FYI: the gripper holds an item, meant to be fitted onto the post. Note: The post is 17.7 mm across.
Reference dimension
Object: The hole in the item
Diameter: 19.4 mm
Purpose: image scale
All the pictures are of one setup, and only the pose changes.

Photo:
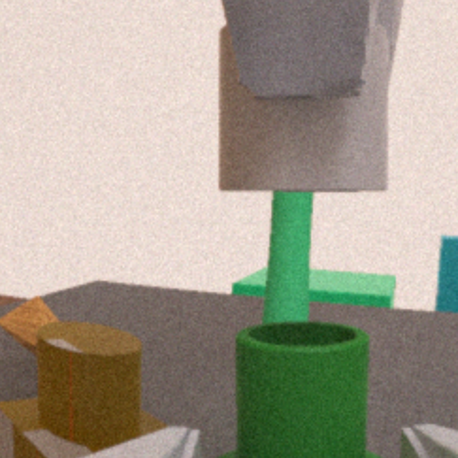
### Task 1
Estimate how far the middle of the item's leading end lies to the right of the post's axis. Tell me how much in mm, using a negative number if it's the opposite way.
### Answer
0.0

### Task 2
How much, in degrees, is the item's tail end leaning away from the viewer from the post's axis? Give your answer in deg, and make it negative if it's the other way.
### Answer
0

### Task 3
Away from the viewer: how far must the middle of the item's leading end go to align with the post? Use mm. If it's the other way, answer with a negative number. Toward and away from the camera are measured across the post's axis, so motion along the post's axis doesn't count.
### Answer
0.0

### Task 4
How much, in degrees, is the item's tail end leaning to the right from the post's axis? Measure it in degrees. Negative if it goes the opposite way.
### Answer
0
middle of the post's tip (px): (302, 333)
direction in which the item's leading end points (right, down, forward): [0.00, 1.00, 0.04]

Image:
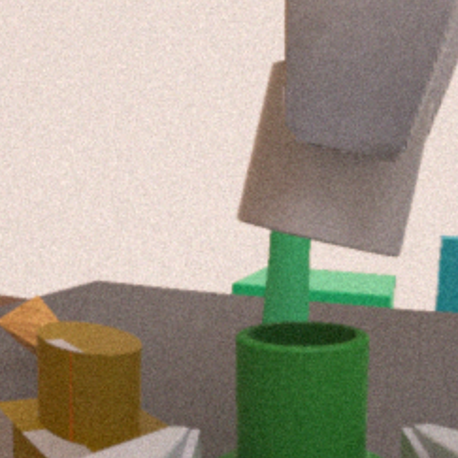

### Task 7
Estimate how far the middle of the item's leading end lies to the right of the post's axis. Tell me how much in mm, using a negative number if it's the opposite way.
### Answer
1.9

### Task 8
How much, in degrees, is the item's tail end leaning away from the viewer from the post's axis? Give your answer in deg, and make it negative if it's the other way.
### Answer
2

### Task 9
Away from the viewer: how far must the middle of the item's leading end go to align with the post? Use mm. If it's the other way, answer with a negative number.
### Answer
-0.6

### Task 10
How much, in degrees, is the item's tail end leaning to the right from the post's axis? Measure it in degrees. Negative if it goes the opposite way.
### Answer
13
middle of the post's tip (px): (302, 333)
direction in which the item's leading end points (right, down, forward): [-0.22, 0.97, 0.01]

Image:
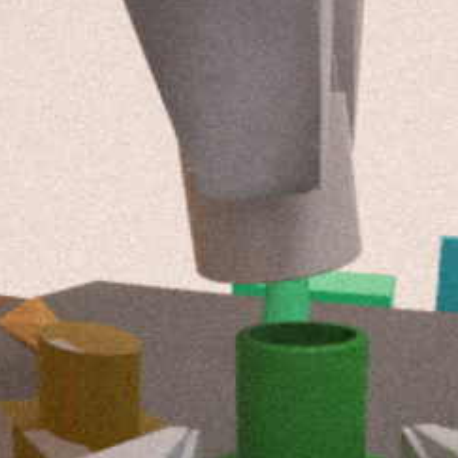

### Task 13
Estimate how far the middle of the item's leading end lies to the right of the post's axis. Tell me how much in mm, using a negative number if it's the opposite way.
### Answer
-3.1

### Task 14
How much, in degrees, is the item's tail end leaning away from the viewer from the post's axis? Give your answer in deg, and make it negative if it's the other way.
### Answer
-8

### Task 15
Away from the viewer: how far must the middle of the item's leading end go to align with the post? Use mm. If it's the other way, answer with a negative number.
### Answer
-0.6

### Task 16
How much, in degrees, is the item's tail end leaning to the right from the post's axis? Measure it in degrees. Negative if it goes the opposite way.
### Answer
-7
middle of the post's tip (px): (302, 333)
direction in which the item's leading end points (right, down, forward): [0.13, 0.98, 0.17]

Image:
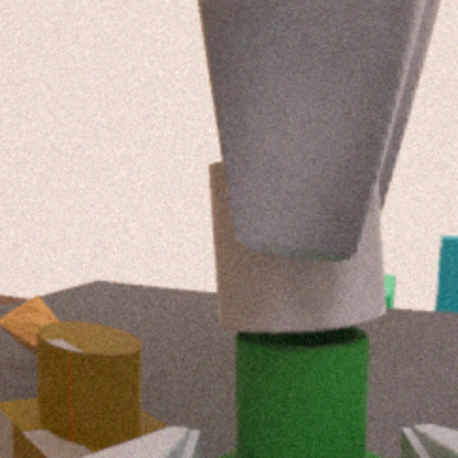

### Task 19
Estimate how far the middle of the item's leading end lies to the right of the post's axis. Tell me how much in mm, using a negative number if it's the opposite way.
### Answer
0.0

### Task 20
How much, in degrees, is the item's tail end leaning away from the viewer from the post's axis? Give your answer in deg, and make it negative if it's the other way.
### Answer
2

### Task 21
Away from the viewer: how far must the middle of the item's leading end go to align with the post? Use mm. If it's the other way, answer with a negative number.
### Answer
0.0

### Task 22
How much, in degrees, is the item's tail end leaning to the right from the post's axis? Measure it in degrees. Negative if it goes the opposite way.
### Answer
-4
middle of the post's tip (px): (302, 333)
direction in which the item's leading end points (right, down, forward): [0.07, 1.00, 0.00]

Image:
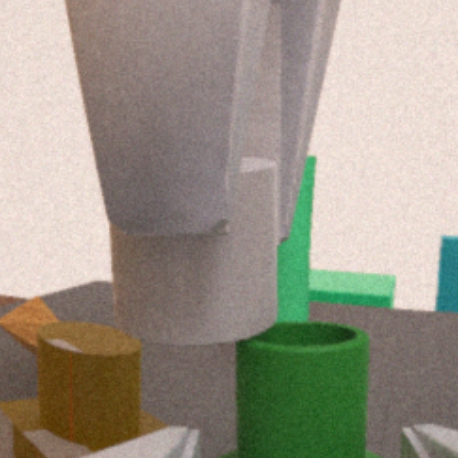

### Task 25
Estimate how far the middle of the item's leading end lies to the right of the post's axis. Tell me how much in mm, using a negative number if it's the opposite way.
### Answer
-14.2

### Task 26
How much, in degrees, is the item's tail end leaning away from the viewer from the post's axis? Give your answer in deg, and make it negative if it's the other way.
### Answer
-8

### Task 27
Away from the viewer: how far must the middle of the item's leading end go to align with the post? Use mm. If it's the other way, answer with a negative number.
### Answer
-2.7

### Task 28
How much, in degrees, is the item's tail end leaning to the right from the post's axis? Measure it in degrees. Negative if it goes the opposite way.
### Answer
-1
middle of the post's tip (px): (302, 333)
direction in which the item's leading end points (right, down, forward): [0.01, 0.98, 0.18]

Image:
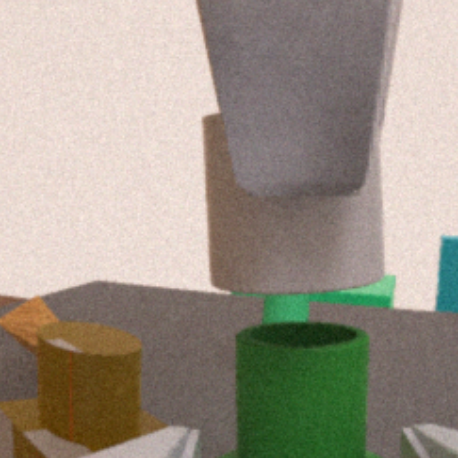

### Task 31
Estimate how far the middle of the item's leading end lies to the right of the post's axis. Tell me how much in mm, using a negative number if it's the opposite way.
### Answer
-0.7

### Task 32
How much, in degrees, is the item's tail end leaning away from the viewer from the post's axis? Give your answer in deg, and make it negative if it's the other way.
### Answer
-1

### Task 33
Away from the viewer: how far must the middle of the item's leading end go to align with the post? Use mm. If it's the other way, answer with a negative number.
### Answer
3.3

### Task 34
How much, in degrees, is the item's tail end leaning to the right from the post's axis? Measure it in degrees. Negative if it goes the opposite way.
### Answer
-3
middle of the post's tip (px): (302, 333)
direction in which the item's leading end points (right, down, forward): [0.05, 1.00, 0.06]
